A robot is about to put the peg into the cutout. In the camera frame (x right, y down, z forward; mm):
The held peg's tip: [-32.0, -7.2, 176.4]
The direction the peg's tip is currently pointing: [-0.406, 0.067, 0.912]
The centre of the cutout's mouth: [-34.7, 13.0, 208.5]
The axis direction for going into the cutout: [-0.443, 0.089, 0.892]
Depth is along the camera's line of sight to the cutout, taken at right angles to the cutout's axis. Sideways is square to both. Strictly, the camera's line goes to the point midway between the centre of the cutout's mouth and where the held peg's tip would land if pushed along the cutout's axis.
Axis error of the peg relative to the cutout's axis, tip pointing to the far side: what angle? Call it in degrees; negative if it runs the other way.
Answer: 3
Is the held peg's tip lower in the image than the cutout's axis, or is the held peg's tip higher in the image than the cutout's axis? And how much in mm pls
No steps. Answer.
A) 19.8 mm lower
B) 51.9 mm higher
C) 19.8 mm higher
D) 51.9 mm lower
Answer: C
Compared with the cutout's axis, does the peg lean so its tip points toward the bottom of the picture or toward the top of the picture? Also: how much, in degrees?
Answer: up, 1°
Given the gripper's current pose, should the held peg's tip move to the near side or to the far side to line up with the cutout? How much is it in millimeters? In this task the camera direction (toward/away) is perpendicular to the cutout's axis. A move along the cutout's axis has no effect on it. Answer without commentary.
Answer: far side, 7.3 mm
